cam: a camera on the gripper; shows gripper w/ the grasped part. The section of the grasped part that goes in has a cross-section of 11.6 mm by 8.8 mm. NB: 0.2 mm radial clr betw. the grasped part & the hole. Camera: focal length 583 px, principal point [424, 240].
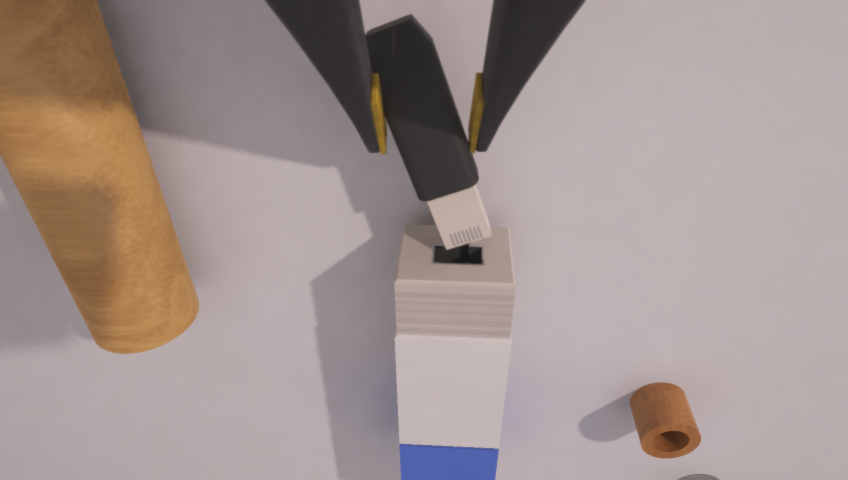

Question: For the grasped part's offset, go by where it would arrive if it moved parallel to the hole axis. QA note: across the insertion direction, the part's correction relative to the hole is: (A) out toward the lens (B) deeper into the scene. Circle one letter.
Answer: A
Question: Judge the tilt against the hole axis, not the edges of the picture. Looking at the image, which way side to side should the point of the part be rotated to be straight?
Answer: Left
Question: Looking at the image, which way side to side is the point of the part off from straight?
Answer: Right
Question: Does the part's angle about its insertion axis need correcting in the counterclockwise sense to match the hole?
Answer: No.
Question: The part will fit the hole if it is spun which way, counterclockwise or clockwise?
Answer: clockwise
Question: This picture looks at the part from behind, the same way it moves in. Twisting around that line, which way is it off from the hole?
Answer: Counterclockwise.
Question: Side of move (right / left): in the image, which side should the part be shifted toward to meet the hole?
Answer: Left
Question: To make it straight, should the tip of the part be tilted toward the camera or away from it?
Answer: The tip should be tilted 5° away from the camera.
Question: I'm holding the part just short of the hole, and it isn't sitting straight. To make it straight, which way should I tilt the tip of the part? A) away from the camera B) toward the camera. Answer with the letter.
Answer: A
